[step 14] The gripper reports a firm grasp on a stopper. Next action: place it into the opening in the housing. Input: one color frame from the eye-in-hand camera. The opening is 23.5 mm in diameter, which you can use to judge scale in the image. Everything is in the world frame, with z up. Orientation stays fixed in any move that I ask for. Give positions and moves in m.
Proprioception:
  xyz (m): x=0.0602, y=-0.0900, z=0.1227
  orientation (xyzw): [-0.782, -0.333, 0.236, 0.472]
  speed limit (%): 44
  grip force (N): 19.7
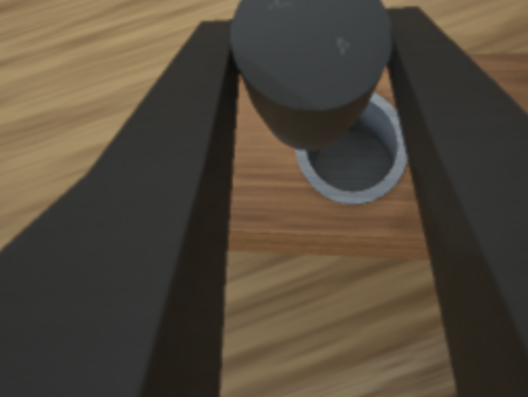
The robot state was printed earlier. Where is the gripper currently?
x=0.0602, y=-0.0900, z=0.1227

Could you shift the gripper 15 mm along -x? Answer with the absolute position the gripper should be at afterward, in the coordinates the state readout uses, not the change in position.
x=0.0452, y=-0.0900, z=0.1227
